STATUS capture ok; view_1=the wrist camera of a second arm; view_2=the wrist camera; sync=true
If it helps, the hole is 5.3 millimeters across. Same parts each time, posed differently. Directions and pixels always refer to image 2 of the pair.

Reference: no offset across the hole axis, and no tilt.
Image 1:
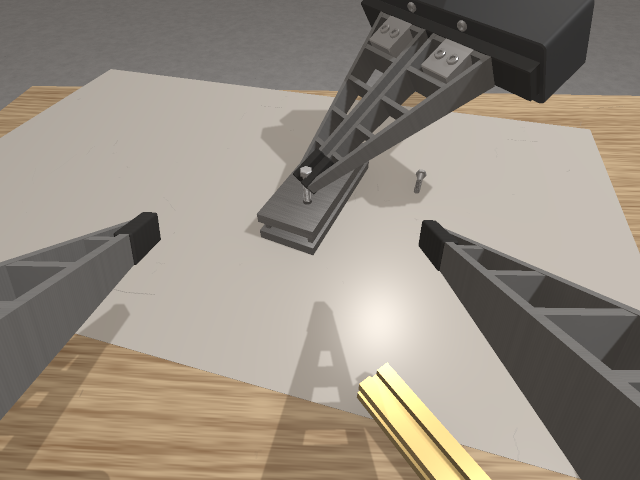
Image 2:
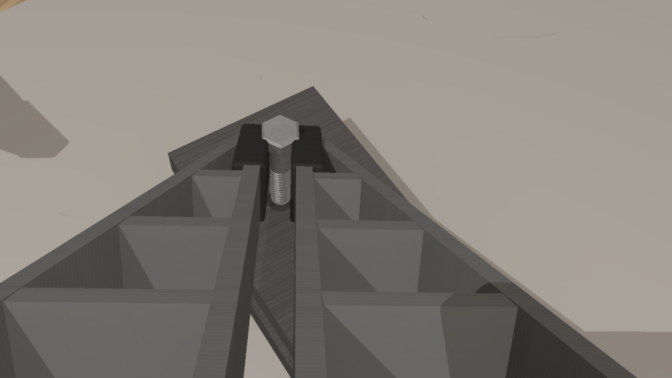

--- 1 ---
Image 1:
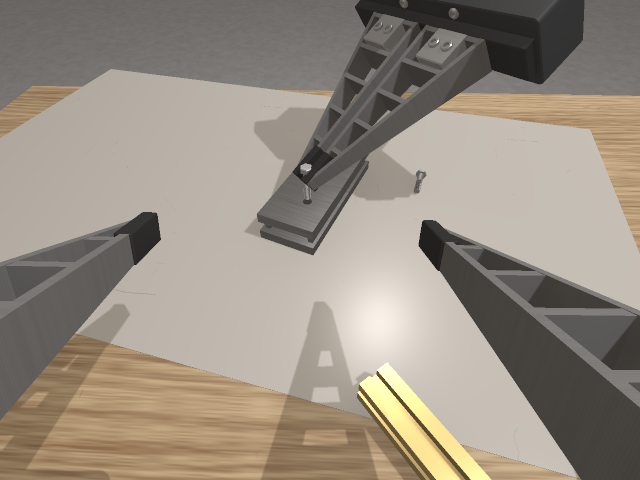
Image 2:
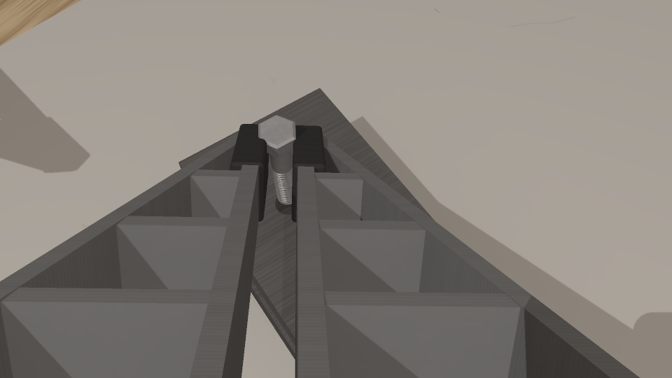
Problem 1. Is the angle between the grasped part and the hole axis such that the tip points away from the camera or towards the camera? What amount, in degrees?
0°
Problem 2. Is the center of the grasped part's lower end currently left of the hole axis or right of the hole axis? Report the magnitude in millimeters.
0.0 mm
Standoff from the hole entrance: 2.8 mm

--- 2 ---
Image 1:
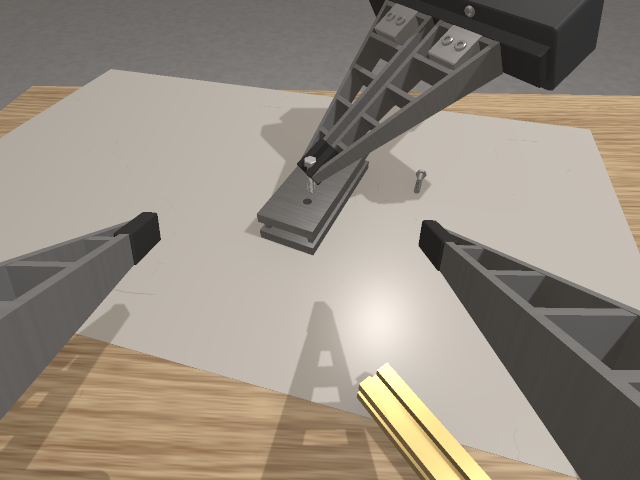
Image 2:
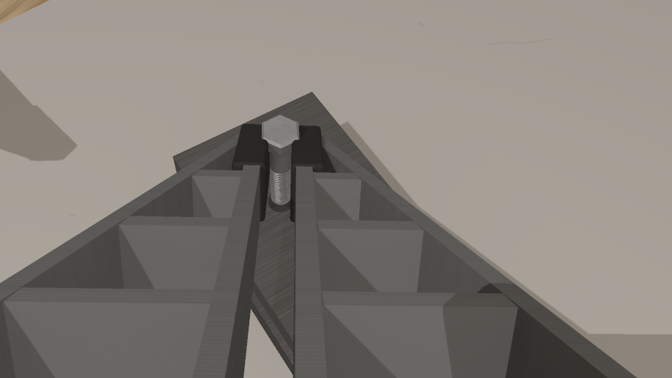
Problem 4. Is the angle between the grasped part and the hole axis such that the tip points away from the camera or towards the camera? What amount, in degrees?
0°
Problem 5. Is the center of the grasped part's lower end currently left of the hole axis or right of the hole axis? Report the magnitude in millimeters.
Left, 0.1 mm
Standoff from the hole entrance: 6.3 mm

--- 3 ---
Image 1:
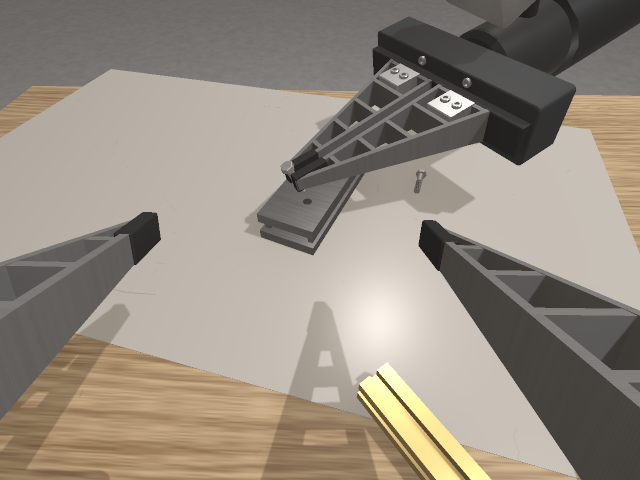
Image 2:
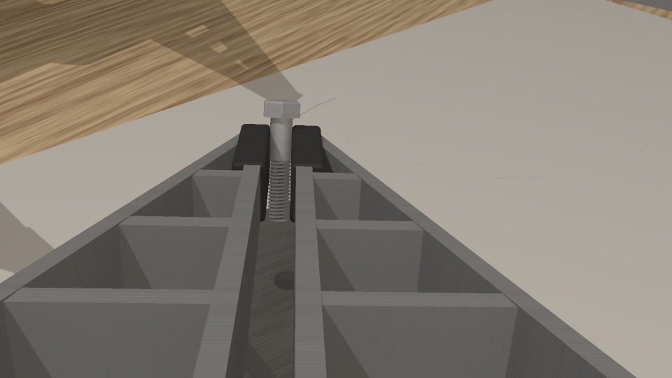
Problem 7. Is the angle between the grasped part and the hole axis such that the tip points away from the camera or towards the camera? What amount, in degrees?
Towards, 24°
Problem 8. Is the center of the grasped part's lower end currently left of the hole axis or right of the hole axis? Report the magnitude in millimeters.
Left, 2.0 mm
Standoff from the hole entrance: 11.3 mm

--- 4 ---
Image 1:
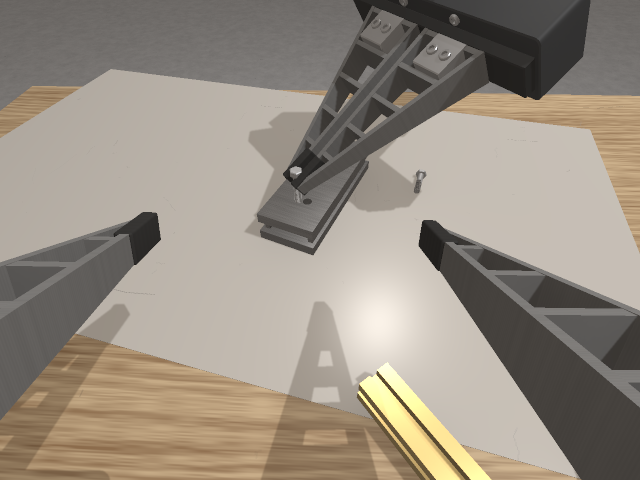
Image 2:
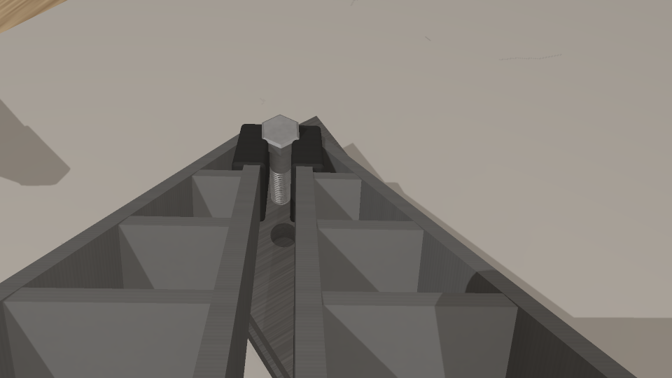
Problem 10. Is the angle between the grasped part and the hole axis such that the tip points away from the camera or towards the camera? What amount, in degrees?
Towards, 1°
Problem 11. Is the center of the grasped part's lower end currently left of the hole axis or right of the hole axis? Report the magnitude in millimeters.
Left, 0.7 mm
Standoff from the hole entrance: 3.9 mm
